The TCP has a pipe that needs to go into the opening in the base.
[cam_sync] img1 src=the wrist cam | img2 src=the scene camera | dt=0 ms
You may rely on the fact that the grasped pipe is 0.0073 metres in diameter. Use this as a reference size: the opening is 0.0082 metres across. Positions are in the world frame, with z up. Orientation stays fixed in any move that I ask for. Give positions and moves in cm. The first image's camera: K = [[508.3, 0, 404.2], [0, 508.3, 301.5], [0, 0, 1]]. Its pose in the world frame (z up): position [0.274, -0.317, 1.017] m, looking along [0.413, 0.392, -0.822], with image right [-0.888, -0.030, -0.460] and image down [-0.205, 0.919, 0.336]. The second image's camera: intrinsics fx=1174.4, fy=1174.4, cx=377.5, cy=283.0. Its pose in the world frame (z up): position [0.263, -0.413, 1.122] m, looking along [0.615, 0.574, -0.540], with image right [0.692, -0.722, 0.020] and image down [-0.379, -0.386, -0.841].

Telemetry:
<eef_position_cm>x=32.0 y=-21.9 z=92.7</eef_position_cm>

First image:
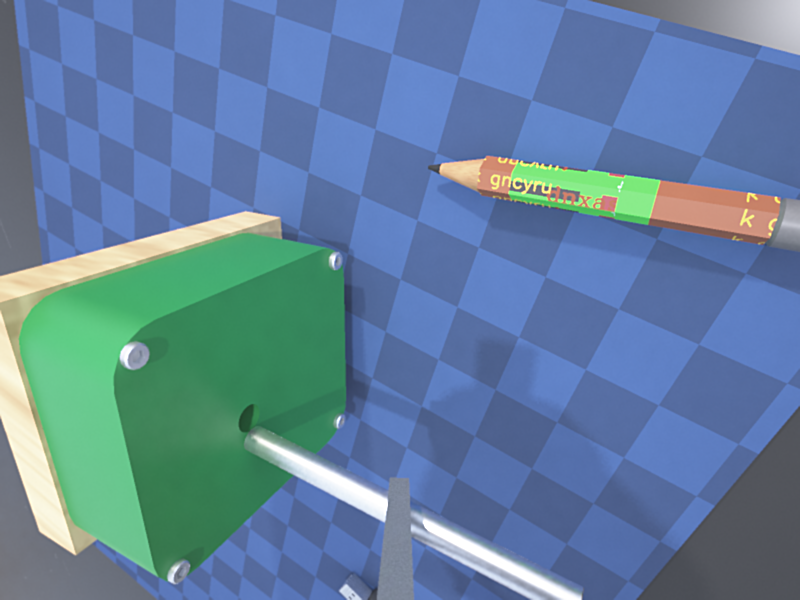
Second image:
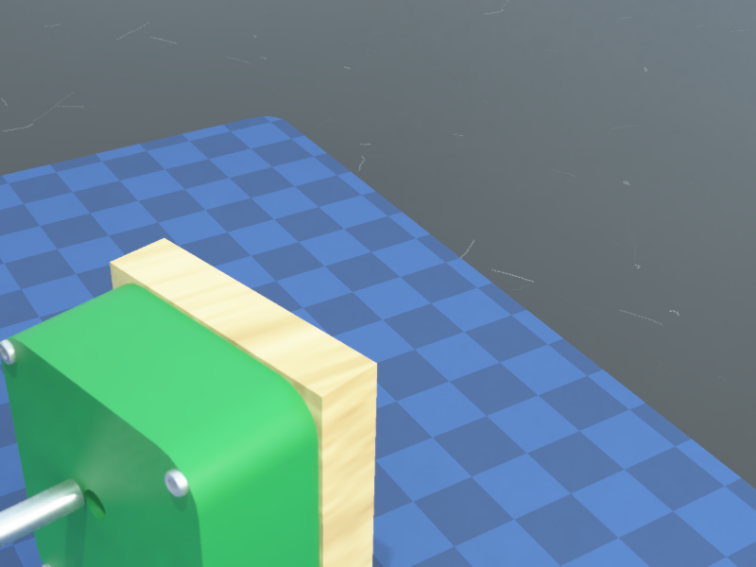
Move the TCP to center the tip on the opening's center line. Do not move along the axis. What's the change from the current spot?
x=0.0 y=-0.7 z=0.0
